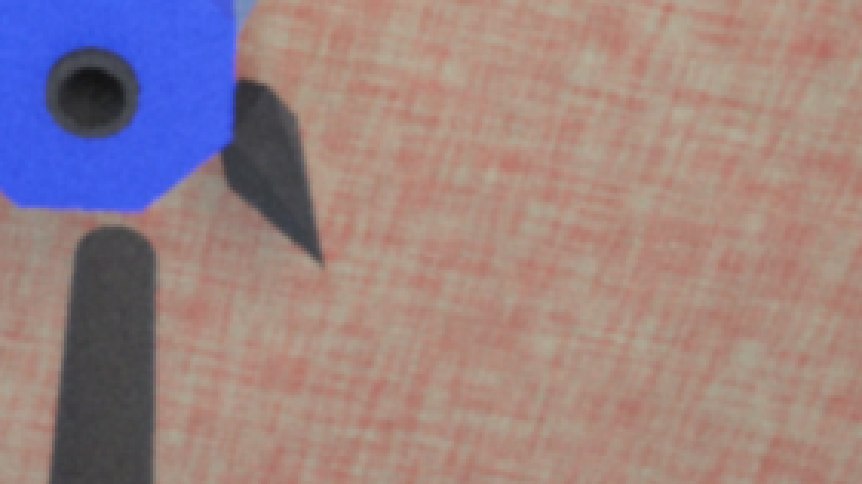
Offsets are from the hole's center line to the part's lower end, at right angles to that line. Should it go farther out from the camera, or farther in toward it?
Farther out from the camera, 2.2 mm.
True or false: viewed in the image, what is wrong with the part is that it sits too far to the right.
True
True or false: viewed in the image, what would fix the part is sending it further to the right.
False
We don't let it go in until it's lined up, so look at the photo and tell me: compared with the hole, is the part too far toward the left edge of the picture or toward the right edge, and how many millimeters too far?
Toward the right edge, 4.7 mm
